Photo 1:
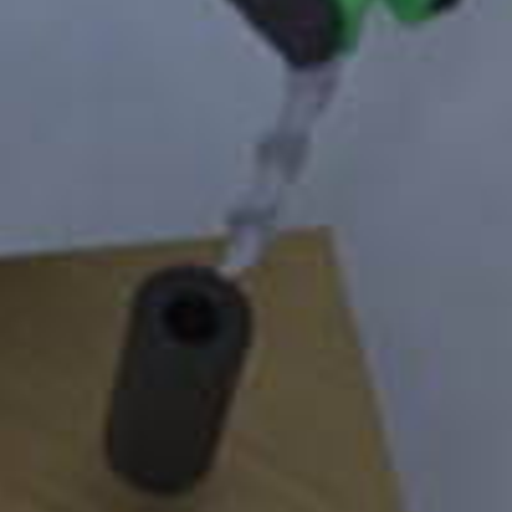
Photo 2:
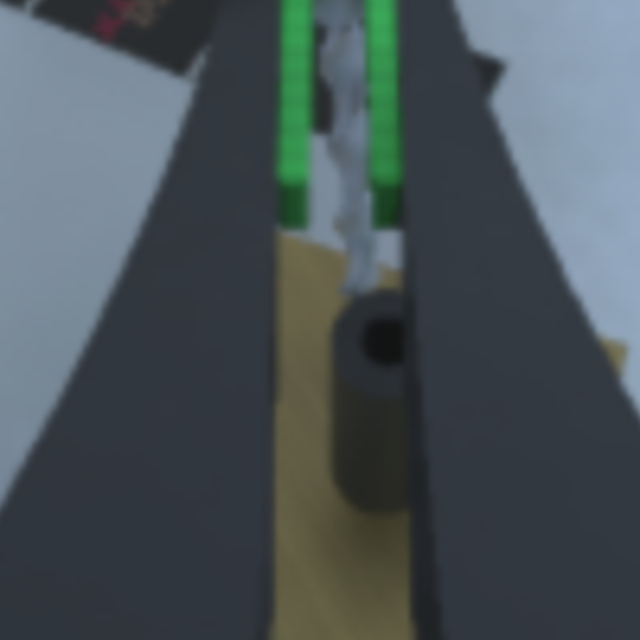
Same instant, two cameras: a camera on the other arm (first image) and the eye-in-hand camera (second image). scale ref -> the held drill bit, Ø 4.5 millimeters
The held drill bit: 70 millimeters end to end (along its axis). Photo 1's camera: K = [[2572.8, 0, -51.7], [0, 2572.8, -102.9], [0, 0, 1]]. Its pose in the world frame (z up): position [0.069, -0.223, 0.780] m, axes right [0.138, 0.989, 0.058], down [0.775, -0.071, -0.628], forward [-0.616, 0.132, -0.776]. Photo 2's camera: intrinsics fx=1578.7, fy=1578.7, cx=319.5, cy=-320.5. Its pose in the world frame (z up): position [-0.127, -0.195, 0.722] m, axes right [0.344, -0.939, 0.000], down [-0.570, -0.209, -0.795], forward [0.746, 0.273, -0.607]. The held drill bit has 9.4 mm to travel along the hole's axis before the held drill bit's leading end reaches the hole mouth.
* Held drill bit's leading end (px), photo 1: [235, 259]
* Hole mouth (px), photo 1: [191, 318]
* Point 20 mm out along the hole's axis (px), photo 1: [222, 203]
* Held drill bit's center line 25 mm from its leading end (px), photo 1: [299, 103]
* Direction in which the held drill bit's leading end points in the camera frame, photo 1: [-0.13, 0.62, 0.77]
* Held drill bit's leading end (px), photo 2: [360, 283]
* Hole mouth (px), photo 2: [387, 341]
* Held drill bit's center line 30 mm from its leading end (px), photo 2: [345, 78]
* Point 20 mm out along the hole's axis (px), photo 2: [393, 224]
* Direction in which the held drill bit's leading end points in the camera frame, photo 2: [0.06, 0.81, 0.58]
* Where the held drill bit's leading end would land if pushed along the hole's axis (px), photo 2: [358, 336]
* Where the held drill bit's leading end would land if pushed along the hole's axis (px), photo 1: [221, 311]

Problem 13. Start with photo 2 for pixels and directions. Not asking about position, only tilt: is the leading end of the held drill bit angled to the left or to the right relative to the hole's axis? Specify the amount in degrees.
Right, 3°

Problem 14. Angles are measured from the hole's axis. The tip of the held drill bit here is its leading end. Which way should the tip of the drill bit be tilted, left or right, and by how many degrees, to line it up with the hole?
Left, 3 degrees

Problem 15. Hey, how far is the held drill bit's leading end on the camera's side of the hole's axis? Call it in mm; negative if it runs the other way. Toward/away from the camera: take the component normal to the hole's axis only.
0
